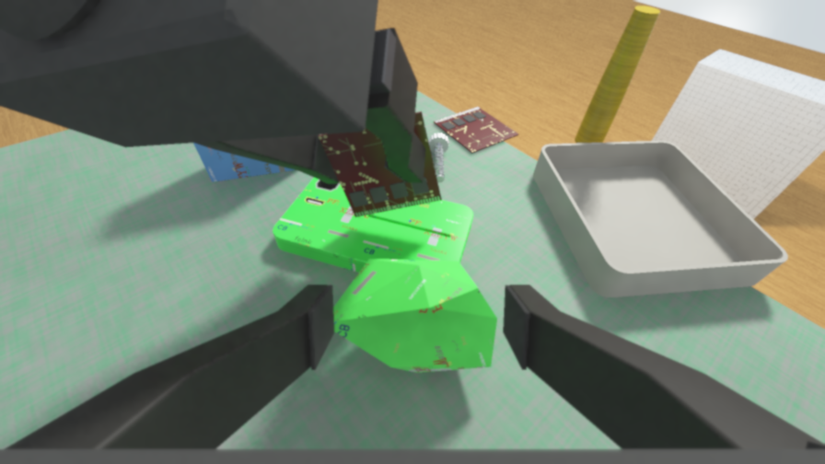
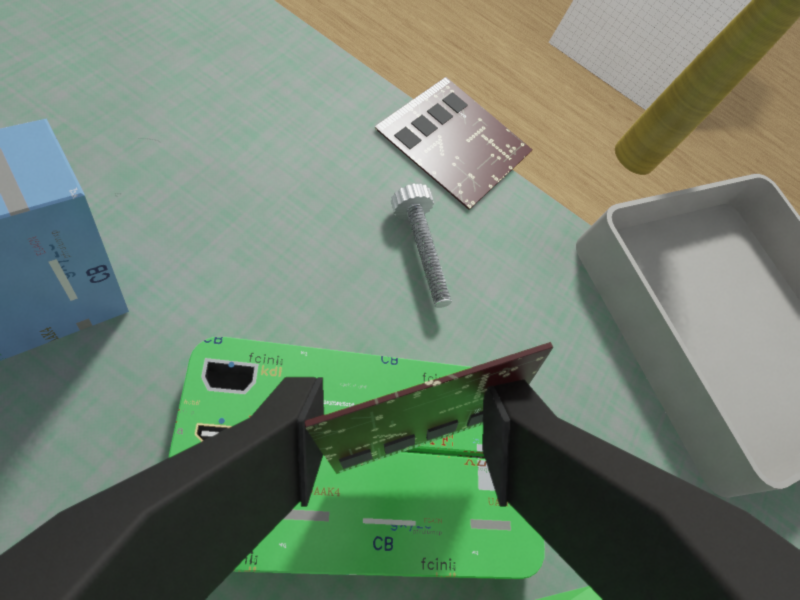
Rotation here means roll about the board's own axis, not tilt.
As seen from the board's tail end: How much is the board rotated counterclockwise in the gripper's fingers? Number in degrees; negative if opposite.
18
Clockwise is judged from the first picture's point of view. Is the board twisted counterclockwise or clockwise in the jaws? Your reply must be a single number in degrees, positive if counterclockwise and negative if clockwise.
18
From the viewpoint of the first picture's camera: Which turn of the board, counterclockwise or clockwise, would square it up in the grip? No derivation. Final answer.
clockwise
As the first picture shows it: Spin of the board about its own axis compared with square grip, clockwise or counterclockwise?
counterclockwise
